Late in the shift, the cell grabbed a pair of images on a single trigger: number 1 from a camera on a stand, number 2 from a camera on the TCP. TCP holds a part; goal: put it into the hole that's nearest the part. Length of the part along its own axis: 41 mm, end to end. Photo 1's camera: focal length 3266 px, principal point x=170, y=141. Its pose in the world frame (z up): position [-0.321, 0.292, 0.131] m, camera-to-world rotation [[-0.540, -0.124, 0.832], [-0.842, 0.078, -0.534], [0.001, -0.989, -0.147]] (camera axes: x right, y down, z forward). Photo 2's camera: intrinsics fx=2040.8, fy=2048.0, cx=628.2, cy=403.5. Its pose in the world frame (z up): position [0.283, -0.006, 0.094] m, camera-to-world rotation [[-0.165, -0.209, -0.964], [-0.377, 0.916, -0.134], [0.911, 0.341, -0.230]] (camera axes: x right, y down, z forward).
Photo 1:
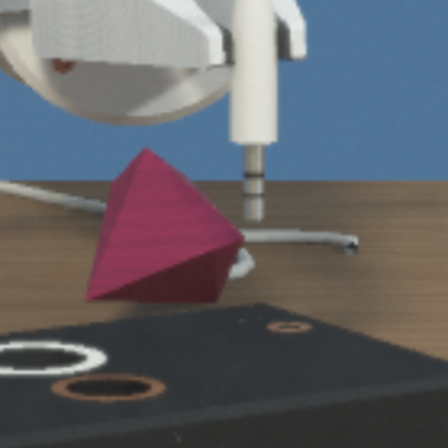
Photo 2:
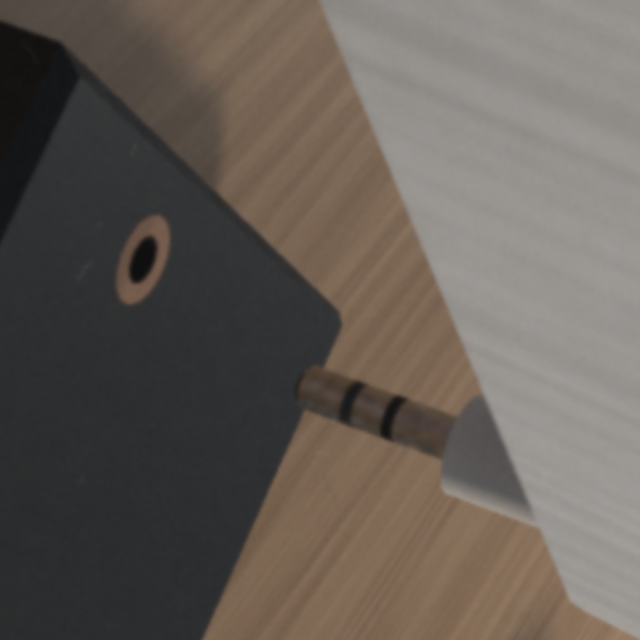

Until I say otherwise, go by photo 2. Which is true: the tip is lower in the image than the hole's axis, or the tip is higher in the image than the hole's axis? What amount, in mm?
lower, 4.7 mm
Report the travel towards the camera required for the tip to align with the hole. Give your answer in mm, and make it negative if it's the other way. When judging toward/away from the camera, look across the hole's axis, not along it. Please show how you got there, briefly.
Photo 2: tip at x=302, y=385, hole at x=142, y=259
Photo 1: tip at x=253, y=222, hole at x=288, y=327
Let g be the gap along the axis, d the offset away from photo 2's camera, and s the offset downward in photo 2
s ≈ 4.7 mm
In photo 2 it looks 14.5 mm out along the axis: 0.89 g + 0.46 d - 0.01 s = 14.5
In photo 1 it looks 17.9 mm out along the axis: 0.98 g - 0.15 d - 0.13 s = 17.9
Solving: g = 18.3 mm, d = -3.8 mm
=> -3.8
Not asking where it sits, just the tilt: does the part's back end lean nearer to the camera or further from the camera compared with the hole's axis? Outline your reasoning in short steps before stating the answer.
Tip at x=302, y=385
10 mm back along its center line: x=418, y=426
If it were straight, that would be at x=418, y=430
The difference has a component of 1.5 px nearer to the camera
At about 4.23 px/mm, that's 1.5 / 4.23 = 0.4 mm
Its back end leans asin(0.4 / 10) = 2° that way, so its tip points further from the camera
=> nearer
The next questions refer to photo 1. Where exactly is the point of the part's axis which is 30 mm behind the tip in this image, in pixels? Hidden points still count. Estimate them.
x=253, y=47
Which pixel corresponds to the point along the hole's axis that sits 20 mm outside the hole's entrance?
x=289, y=212
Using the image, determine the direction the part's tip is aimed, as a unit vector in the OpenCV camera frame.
[0.00, 0.99, 0.11]
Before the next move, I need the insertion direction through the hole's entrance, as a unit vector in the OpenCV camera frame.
[0.00, 0.99, 0.15]
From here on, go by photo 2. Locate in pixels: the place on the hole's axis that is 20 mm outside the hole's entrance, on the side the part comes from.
x=361, y=342
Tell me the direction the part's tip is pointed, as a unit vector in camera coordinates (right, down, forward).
[-0.91, -0.32, 0.26]
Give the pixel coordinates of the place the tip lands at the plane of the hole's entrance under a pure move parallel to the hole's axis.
x=99, y=305
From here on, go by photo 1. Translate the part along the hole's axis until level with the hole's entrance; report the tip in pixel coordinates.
x=253, y=326
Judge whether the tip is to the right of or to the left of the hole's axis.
left
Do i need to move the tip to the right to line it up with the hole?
yes
